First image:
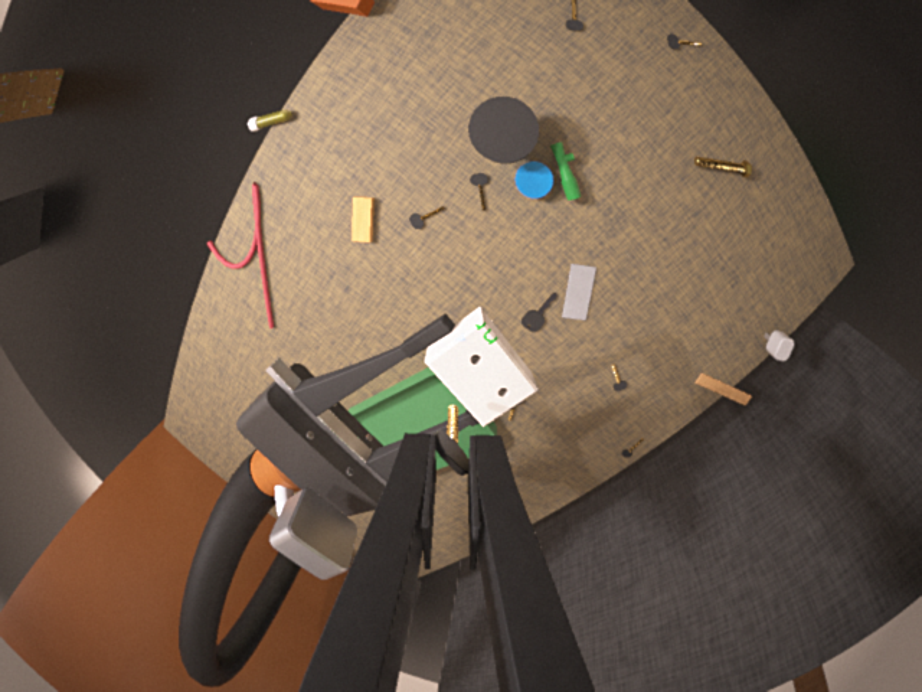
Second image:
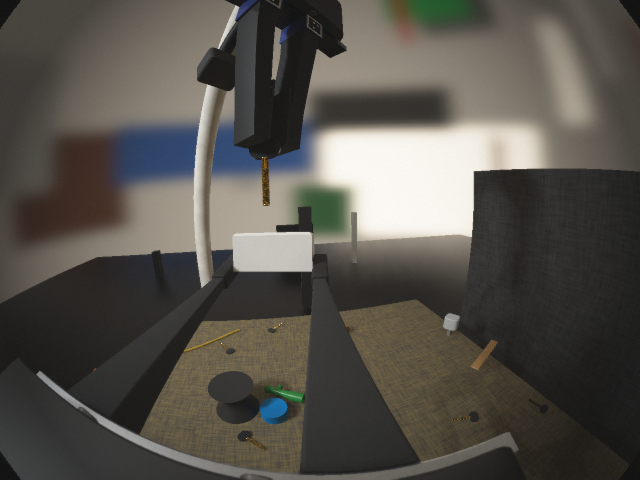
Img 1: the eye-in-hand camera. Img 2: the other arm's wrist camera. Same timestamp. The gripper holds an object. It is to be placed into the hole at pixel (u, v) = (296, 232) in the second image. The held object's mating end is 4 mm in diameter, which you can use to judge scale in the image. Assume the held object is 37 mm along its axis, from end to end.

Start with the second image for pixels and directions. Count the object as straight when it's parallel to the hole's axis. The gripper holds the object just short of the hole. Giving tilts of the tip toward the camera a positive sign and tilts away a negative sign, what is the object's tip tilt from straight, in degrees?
+3.0°

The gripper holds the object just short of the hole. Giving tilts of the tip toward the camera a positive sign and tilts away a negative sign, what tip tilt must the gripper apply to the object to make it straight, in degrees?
-3.0°

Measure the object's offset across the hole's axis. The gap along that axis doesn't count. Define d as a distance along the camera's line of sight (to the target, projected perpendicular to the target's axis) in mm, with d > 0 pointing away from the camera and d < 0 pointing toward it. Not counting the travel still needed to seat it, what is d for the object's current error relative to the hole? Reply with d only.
-14.0

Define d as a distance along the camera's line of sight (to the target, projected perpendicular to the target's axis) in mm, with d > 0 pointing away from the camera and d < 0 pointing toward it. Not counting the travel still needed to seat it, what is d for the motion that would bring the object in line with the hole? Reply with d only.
14.0

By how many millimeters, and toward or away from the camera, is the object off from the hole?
14.0 mm toward the camera.

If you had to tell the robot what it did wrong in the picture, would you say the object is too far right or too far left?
I'd say it's too far left.

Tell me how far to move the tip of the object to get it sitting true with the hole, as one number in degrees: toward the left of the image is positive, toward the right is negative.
2.7°

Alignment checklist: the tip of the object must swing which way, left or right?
left
